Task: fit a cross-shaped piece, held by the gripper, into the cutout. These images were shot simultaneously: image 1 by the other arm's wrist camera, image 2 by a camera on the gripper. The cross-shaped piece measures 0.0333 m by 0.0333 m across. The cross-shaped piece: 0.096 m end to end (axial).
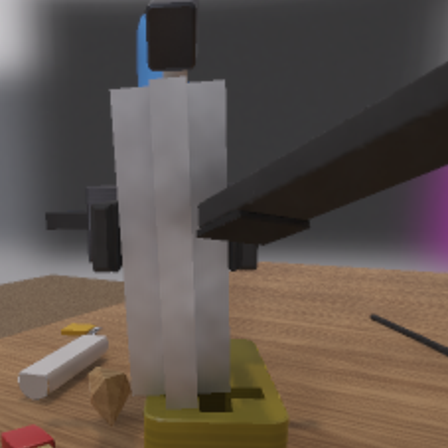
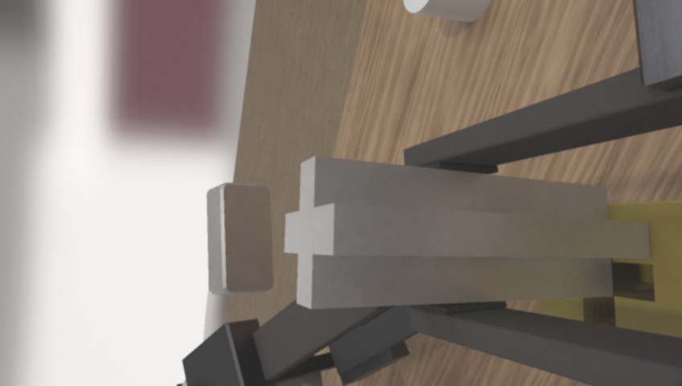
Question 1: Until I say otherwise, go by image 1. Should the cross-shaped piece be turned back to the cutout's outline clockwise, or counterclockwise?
clockwise
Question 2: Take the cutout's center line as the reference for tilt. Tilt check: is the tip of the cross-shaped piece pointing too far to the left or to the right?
right
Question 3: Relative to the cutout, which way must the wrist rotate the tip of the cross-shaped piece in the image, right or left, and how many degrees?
Left, 2.5 degrees
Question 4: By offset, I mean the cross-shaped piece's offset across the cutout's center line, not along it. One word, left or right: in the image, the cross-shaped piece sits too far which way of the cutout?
left
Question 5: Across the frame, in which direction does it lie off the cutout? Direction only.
left
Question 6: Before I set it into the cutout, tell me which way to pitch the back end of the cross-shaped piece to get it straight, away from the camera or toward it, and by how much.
Away from the camera by 2.1°
